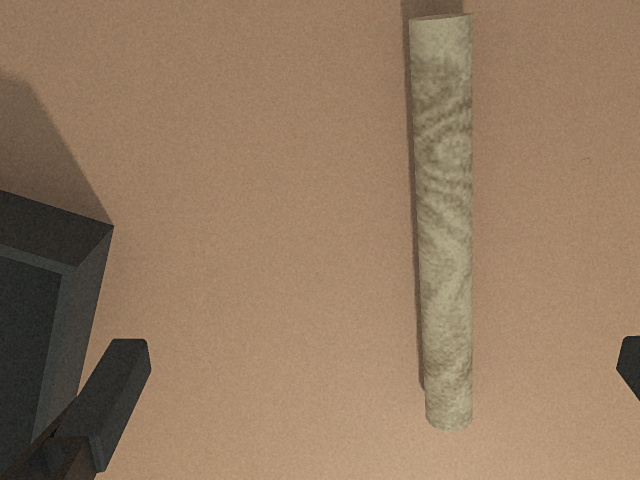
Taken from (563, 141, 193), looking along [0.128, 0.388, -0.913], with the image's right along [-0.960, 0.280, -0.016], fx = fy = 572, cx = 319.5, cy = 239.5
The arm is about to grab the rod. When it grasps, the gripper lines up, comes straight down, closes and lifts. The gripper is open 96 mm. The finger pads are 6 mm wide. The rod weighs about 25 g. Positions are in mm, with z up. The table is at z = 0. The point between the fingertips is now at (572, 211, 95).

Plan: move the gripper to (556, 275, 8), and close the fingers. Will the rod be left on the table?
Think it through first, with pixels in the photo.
Open fingertips: (317, 345) and (568, 344)
Their height above the table: 8 mm
Way in: clear.
The fingers overlap it by 11 mm from their tips.
Width at the pads: 18 mm
Once gripped, the pads press on it head-on.
Weight: about 25 g
Center of mass: (445, 246), 43 mm horizontally from the middle of where it's gripped
The pads can hold that.
Answer: No.
